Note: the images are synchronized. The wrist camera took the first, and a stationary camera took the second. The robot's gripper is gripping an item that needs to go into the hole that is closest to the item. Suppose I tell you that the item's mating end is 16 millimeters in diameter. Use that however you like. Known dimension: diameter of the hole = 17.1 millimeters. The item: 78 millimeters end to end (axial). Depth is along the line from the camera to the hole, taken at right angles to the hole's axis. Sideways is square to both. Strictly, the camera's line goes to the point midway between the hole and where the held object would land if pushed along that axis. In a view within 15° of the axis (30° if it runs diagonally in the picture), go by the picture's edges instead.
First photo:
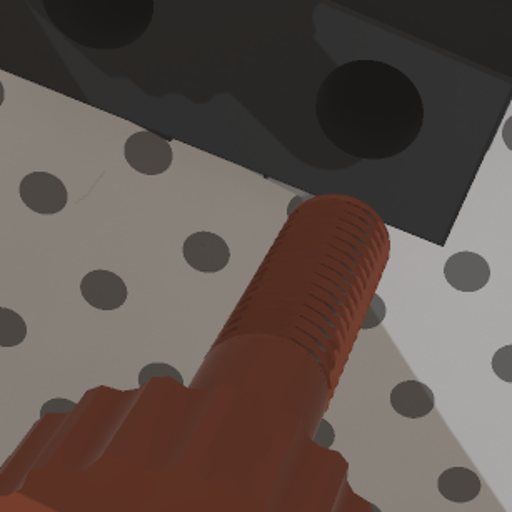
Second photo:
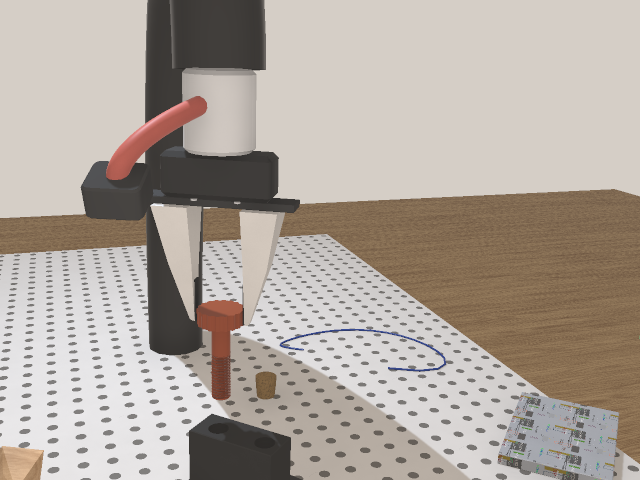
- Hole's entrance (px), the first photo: (369, 110)
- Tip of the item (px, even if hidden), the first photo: (337, 240)
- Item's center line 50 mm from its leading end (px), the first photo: (234, 446)
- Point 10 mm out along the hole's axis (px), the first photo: (355, 134)
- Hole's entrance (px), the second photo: (218, 428)
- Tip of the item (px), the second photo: (221, 396)
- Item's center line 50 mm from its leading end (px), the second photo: (220, 340)
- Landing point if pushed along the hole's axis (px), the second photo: (221, 421)
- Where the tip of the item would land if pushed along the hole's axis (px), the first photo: (371, 172)

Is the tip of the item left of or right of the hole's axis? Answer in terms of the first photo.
Right

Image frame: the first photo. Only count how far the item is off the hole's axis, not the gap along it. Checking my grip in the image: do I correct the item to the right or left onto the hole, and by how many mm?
Left, 4.9 mm

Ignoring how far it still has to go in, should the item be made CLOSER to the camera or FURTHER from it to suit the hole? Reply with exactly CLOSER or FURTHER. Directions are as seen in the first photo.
CLOSER

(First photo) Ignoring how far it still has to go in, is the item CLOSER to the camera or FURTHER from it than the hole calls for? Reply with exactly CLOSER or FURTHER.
FURTHER

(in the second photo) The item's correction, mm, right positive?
-2.2 mm

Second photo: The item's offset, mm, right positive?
2.2 mm
